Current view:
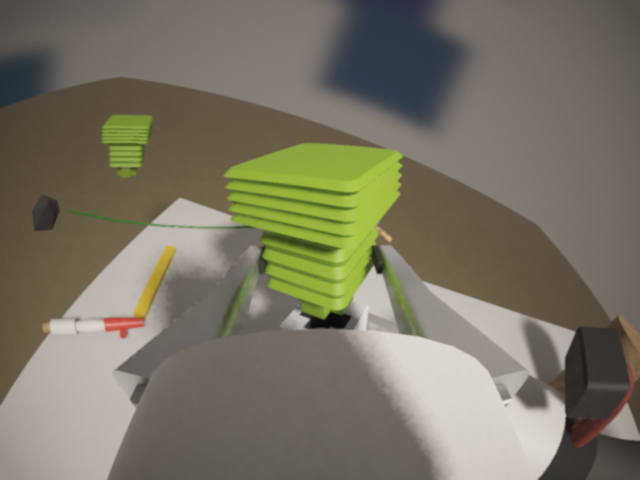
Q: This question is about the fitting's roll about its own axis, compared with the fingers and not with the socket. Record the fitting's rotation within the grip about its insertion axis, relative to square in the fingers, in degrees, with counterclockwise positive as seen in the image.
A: -28.6°
